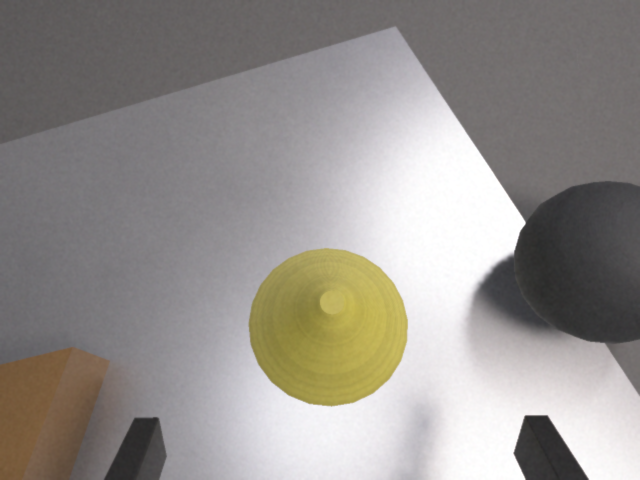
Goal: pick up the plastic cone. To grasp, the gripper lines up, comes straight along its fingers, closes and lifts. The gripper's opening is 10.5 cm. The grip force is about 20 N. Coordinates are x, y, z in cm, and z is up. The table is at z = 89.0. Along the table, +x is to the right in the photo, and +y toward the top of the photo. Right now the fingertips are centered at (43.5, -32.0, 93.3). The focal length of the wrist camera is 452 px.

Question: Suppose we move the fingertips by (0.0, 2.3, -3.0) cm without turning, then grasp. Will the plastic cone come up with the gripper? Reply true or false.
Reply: false

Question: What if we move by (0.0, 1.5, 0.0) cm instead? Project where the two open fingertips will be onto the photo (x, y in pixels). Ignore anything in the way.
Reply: (170, 384) and (510, 382)

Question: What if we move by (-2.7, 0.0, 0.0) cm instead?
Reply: (69, 437) and (428, 435)
